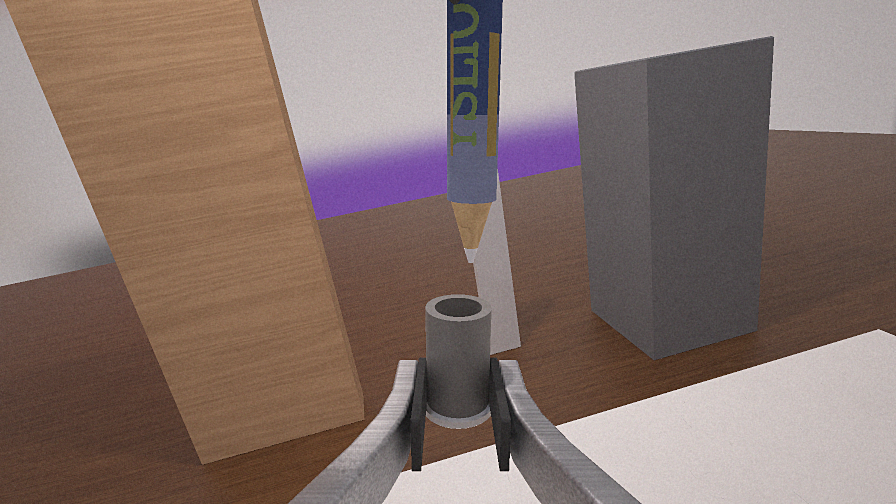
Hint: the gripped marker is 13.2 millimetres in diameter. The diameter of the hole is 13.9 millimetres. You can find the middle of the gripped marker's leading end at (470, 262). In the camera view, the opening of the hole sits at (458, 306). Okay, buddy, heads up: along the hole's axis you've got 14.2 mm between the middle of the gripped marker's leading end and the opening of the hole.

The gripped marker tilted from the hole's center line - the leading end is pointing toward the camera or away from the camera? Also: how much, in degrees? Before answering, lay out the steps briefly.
If it were straight, the gripped marker would be seen about 72° from end-on
It's seen about 71° from end-on
Its tail end leans 72 - 71 = 1° toward the camera, so its leading end points away from the camera
Final answer: Away, 1 deg
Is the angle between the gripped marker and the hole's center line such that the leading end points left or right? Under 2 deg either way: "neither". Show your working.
Leading end at (470, 262)
50 mm back along its center line: (473, 70)
If it were straight, that would be at (473, 70)
The difference has a component of 0.1 px right
At about 4.06 px/mm, that's 0.1 / 4.06 = 0.0 mm
Its tail end leans asin(0.0 / 50) = 0° that way
Final answer: neither
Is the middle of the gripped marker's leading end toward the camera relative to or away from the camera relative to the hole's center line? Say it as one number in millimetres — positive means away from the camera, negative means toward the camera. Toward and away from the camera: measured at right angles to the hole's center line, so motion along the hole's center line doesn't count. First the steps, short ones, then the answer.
Leading end at (470, 262), hole at (458, 306)
Gap along the axis ≈ 14.2 mm
Pushed straight in, it lands at (469, 309)
Its miss has a component of 2.3 px toward the camera
Scale that way ≈ 1.4 px/mm
Offset = 2.3 / 1.4 = 1.6 mm
Final answer: -1.6
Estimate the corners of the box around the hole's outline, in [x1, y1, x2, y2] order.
[434, 297, 482, 316]
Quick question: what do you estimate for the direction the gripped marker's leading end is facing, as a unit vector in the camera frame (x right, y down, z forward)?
[0.00, 0.95, 0.30]
